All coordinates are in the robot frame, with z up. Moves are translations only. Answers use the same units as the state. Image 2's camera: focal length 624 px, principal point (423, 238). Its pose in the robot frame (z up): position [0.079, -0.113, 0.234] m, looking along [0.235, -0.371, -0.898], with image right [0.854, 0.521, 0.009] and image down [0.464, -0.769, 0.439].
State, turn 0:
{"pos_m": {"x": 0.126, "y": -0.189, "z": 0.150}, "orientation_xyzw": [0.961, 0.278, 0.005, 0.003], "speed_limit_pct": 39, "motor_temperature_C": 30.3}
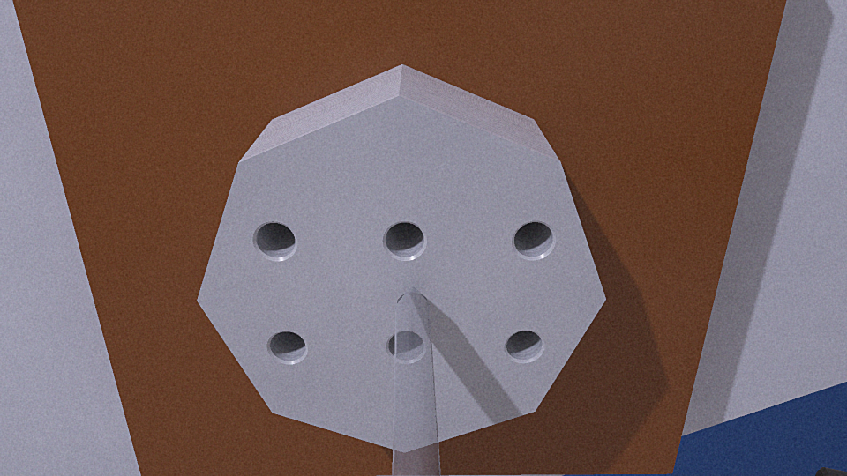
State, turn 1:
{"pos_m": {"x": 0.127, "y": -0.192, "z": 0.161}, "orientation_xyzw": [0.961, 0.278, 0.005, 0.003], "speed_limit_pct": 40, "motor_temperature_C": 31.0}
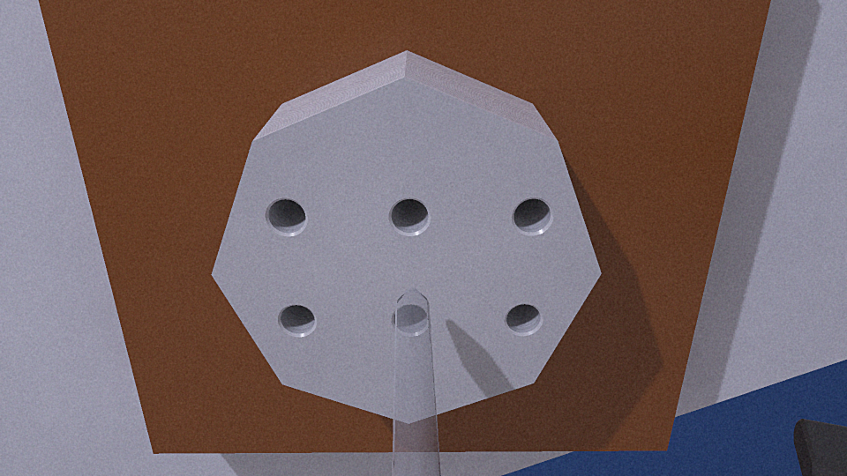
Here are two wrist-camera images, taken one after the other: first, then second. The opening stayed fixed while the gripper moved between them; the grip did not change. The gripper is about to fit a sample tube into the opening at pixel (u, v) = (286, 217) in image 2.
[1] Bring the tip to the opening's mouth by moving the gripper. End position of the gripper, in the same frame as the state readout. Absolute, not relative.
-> {"x": 0.088, "y": -0.195, "z": 0.150}
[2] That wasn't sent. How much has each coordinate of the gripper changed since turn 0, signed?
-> {"x": 0.001, "y": -0.003, "z": 0.011}
